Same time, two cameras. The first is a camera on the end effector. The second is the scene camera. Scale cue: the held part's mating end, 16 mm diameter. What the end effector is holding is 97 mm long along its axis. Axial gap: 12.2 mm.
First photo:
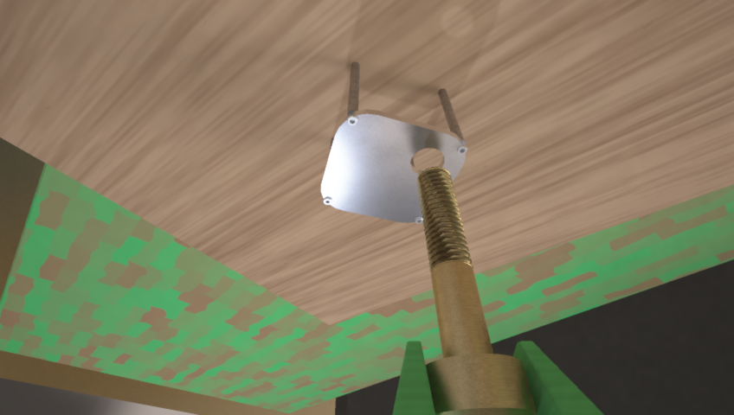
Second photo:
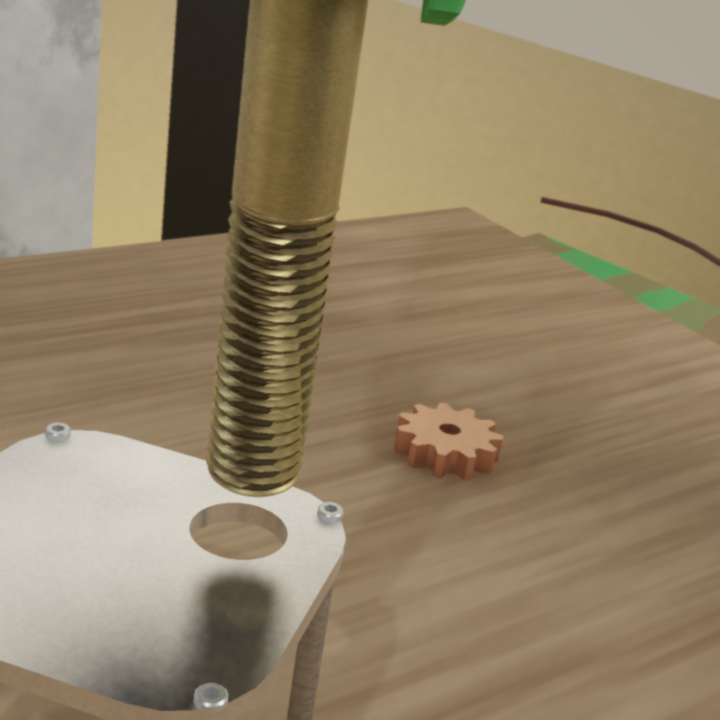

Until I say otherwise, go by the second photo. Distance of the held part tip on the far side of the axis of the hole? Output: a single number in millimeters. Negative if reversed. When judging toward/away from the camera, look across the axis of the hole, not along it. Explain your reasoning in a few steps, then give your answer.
The second photo: tip at (253,470), hole at (238,530)
The first photo: tip at (433,178), hole at (427,162)
Let g be the gap along the axis, d the offset away from the second photo's camera, and s the offset to the right in the second photo
s ≈ 1.4 mm
In the second photo it looks 10.1 mm out along the axis: 0.82 g + 0.57 d = 10.1
In the first photo it looks 7.8 mm out along the axis: 0.62 g - 0.76 d + 0.19 s = 7.8
Solving: g = 12.3 mm, d = 0.1 mm
=> 0.1

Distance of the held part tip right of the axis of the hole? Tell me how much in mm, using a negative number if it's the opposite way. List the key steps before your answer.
Tip at (253,470), hole at (238,530)
Gap along the axis ≈ 12.2 mm
Pushed straight in, it lands at (246,530)
Its miss has a component of 8.0 px right
Scale that way ≈ 5.89 px/mm
Offset = 8.0 / 5.89 = 1.4 mm
=> 1.4

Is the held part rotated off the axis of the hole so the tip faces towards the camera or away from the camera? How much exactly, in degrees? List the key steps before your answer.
If it were straight, the held part would be seen about 58° from end-on
It's seen about 53° from end-on
Its rear end leans 58 - 53 = 5° towards the camera, so its tip points away from the camera
=> away, 5°
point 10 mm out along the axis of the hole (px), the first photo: (430,175)
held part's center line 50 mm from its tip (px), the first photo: (452,273)
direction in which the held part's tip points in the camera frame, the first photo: [-0.01, -0.77, 0.64]
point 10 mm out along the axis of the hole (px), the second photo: (244,480)
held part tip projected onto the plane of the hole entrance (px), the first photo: (430,162)
